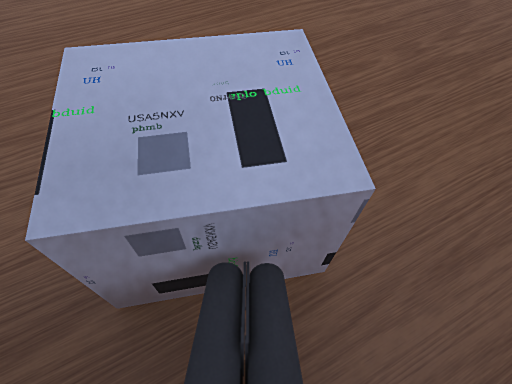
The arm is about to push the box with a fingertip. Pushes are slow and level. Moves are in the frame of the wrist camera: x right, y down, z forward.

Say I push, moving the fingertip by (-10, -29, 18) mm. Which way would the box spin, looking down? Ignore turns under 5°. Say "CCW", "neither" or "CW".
neither
